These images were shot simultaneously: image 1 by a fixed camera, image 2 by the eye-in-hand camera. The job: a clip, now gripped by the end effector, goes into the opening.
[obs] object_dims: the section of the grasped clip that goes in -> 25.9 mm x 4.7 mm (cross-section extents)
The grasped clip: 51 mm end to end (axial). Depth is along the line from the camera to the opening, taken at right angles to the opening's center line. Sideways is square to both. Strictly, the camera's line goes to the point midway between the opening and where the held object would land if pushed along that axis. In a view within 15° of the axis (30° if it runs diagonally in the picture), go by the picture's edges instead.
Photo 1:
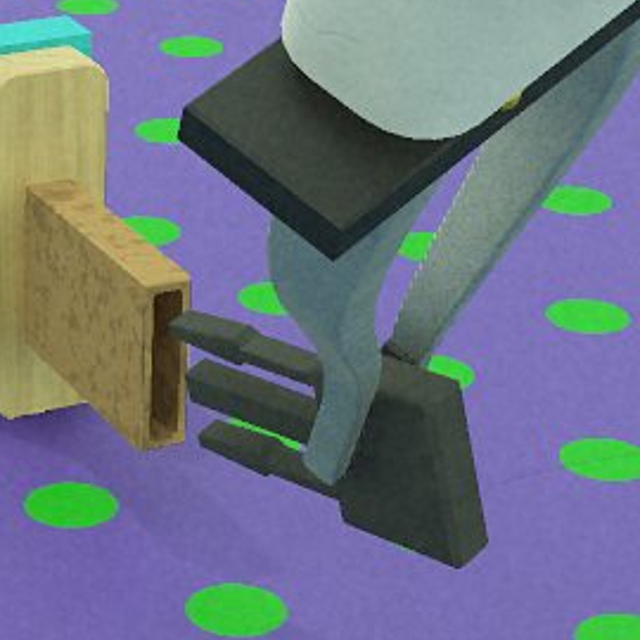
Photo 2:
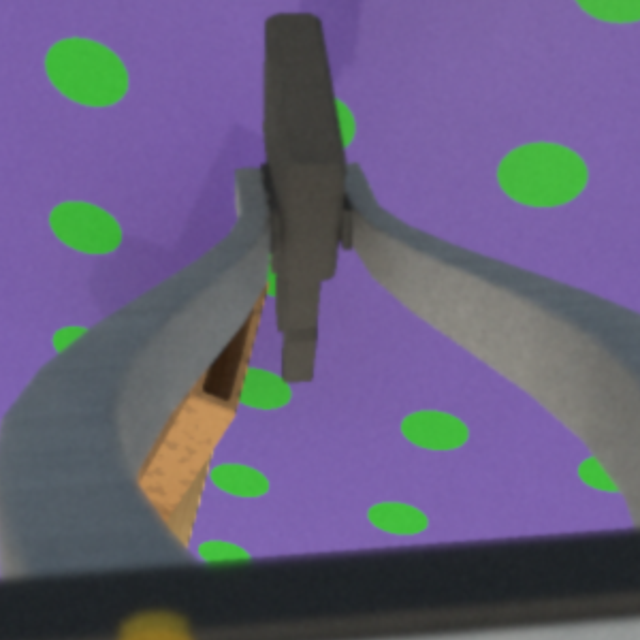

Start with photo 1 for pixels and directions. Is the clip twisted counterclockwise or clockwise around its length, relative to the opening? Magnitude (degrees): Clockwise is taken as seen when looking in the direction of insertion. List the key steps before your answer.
Across its tip, its midline runs from (184, 387) to (205, 370)
Matched to the opening, that would run from (184, 383) to (206, 374)
So it's rolled about 16° counterclockwise
Final answer: Counterclockwise, 16°

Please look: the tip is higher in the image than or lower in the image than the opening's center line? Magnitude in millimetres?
Higher, 1.6 mm

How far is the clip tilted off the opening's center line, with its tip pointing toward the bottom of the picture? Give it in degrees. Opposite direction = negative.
16

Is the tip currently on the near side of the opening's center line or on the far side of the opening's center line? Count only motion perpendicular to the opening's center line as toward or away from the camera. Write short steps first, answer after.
Photo 1: tip at (195, 378), opening at (165, 366)
Photo 2: tip at (290, 319), opening at (232, 335)
Let g be the gap along the axis, d the offset away from photo 1's camera, and s the offset downward in photo 1
s ≈ -1.6 mm
In photo 1 it looks 4.6 mm out along the axis: 0.6 g + 0.8 d = 4.6
In photo 2 it looks 6.7 mm across the axis (right is positive): -0.83 d + 0.56 s = 6.7
Solving: g = 19.9 mm, d = -9.2 mm
Final answer: Near side

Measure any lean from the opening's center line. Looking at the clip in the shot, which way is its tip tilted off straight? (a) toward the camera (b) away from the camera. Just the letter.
a

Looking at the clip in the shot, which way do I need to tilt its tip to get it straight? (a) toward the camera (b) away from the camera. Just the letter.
b
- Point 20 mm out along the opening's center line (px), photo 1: (224, 418)
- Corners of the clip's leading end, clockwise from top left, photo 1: (168, 324), (190, 307), (220, 431), (200, 447)
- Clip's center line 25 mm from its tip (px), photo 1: (319, 424)
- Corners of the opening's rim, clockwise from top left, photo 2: (235, 274), (260, 284), (229, 402), (201, 391)
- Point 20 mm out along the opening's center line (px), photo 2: (270, 270)
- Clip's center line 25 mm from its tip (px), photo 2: (296, 217)
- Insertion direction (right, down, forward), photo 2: [-0.35, 0.65, 0.67]
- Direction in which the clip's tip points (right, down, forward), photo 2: [-0.03, 0.69, 0.72]
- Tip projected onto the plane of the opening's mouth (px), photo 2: (250, 381)
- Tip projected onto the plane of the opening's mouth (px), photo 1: (137, 328)

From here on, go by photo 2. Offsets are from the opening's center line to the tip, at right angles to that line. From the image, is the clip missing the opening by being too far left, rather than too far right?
No

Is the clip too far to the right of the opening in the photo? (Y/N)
Y
